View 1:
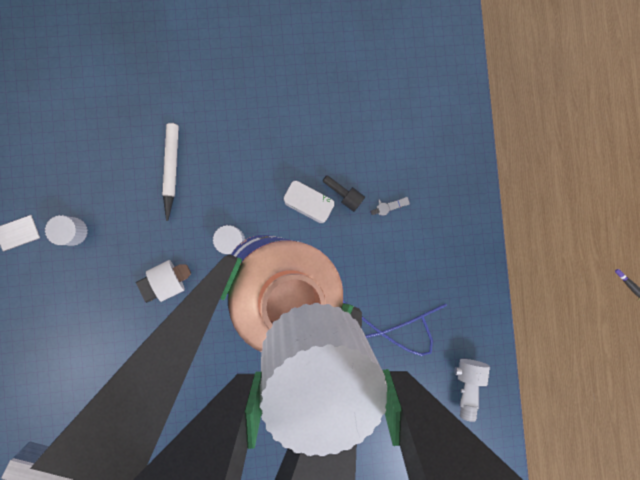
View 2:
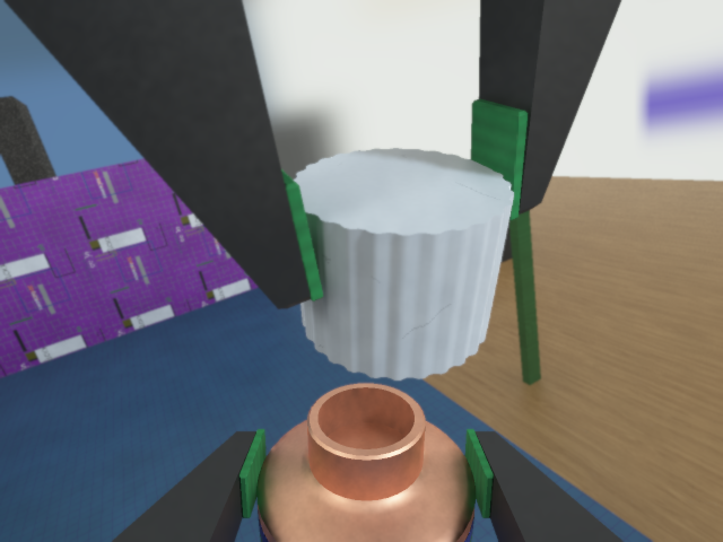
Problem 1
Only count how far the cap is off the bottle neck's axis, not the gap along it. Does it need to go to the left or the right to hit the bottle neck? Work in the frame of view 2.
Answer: left
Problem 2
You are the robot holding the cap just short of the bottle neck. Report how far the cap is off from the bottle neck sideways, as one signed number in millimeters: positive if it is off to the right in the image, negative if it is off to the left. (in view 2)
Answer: +4.5 mm
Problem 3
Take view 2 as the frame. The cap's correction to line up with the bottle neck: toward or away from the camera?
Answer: Away
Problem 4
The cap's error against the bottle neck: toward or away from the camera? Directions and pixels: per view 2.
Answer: Toward
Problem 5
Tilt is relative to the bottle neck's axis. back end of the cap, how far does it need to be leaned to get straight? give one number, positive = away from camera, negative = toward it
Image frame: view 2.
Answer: +14.0°
